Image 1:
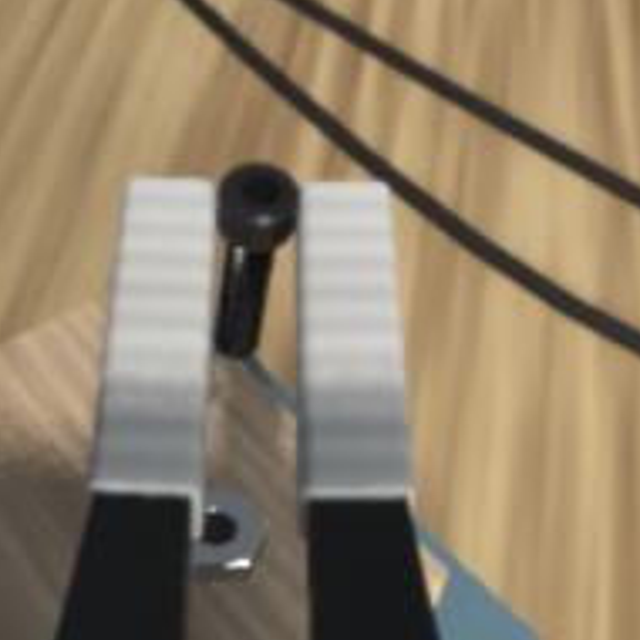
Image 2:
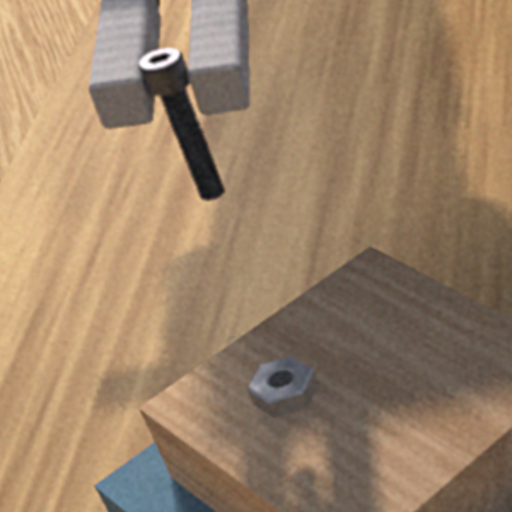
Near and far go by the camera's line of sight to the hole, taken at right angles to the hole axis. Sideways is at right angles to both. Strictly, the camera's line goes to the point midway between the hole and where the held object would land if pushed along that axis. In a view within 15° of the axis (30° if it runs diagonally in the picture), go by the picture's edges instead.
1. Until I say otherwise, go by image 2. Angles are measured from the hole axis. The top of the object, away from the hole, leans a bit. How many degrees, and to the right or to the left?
2° to the left
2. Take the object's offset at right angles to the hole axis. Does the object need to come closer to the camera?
Yes.
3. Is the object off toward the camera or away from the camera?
away from the camera
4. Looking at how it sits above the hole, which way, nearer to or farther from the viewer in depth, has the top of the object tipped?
Away from the viewer
